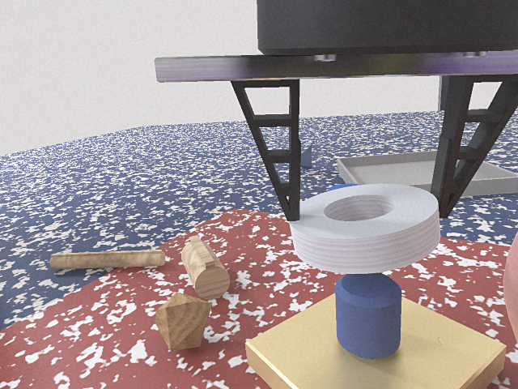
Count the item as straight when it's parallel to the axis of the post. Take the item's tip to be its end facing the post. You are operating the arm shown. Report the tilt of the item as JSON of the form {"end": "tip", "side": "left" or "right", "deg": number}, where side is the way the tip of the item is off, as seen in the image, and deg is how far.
{"end": "tip", "side": "right", "deg": 7}
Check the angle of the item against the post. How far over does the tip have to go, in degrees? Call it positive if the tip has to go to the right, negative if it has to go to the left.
-7°
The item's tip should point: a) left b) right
a
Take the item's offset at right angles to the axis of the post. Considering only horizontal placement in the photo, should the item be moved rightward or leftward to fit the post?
It should be moved rightward.
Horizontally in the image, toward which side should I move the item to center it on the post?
The right.
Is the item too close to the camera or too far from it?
Too far
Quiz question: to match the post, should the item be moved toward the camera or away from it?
Toward it
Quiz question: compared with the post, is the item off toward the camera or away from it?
Away from it
